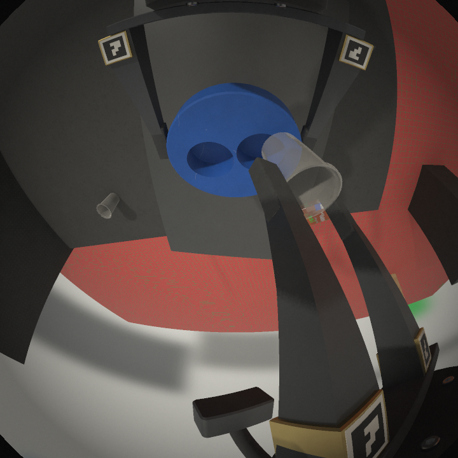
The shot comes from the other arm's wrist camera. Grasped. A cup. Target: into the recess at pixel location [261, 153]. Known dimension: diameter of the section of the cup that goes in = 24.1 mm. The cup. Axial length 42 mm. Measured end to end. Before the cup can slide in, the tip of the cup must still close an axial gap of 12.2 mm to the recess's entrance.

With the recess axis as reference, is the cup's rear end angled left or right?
Right

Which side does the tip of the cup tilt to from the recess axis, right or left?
Left

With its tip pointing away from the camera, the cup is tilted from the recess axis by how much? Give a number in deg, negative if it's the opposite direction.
6

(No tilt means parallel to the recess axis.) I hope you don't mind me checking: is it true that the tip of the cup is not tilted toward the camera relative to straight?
Yes

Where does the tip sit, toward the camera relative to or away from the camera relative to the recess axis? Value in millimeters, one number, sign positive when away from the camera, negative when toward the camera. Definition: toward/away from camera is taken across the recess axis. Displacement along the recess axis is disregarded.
-10.9

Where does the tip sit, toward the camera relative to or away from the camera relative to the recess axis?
Toward

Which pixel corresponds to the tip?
(280, 149)

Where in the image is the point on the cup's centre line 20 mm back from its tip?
(293, 168)

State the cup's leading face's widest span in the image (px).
39

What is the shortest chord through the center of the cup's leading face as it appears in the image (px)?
32

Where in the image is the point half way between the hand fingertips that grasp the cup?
(299, 182)

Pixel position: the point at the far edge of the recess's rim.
(264, 171)

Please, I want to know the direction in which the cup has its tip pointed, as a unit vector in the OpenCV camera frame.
[-0.15, -0.78, 0.61]

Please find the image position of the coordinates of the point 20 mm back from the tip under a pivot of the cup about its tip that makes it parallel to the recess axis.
(285, 172)

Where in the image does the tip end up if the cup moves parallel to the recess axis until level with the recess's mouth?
(277, 138)
